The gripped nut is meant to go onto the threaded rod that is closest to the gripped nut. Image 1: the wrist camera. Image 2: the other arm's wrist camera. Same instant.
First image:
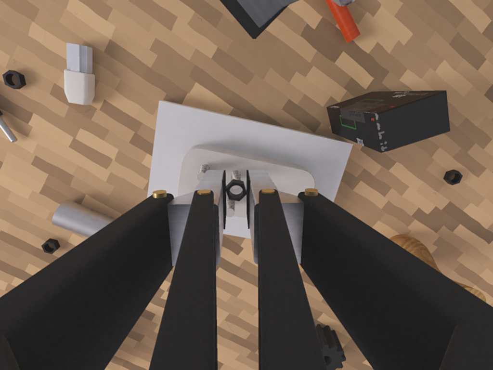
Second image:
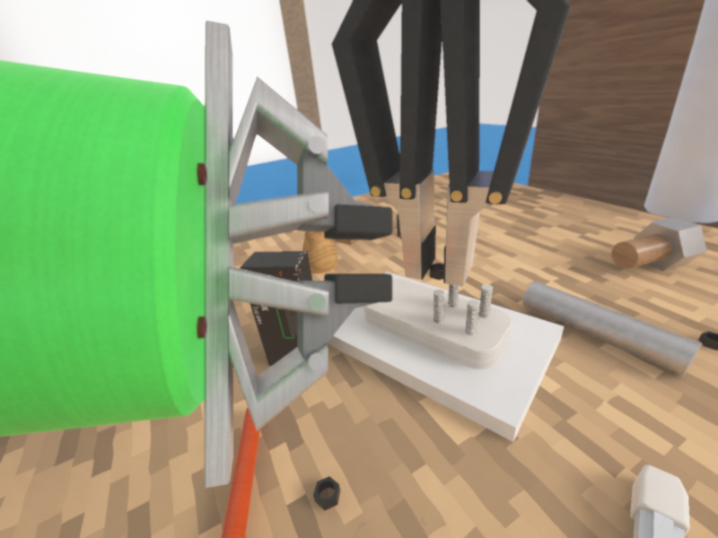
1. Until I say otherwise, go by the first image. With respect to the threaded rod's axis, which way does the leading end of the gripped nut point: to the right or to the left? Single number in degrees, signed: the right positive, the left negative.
0
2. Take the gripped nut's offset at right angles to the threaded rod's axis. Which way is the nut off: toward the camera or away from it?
Toward the camera, 1.3 mm.
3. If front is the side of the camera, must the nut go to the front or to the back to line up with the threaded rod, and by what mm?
To the back, 1.3 mm.
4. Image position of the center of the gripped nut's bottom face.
(236,188)
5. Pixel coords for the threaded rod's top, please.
(235,184)
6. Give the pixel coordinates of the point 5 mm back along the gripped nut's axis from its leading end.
(236,191)
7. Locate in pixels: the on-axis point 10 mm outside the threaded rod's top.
(236,189)
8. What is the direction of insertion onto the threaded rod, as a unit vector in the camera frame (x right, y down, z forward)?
[-0.04, -0.31, 0.95]
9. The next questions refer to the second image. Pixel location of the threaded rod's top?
(439,292)
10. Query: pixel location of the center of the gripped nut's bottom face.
(438,275)
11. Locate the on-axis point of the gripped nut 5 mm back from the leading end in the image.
(438,267)
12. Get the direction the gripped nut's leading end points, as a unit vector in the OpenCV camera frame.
[0.08, 0.89, 0.45]
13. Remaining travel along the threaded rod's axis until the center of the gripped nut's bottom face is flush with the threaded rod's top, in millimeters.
11.2 mm
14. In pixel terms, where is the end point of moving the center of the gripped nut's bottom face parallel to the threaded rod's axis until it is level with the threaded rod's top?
(438,293)
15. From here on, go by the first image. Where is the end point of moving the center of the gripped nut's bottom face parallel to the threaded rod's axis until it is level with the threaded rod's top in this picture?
(236,181)
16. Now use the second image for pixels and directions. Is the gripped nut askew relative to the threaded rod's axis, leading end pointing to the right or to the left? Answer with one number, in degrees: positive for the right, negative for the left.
-1
